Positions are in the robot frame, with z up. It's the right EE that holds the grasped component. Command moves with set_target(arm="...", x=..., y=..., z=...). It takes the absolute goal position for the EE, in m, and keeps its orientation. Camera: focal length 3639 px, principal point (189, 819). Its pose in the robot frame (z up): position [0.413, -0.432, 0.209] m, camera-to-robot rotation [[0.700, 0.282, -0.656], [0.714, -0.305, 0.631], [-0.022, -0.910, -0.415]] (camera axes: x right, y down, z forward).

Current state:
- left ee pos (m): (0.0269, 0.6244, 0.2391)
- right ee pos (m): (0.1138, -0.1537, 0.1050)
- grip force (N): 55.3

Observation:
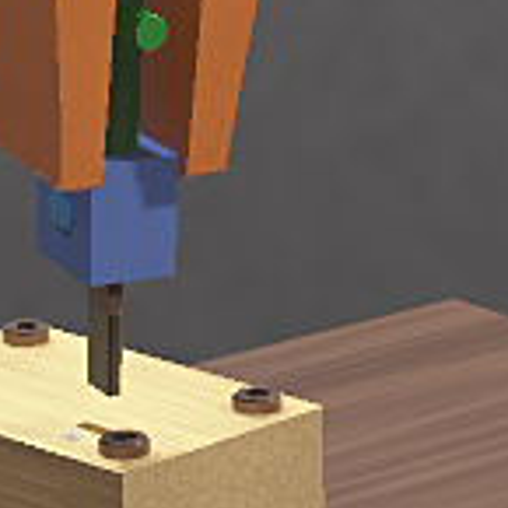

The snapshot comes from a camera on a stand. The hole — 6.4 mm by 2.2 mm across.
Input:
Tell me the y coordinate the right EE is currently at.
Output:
-0.1537 m
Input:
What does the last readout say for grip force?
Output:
55.3 N
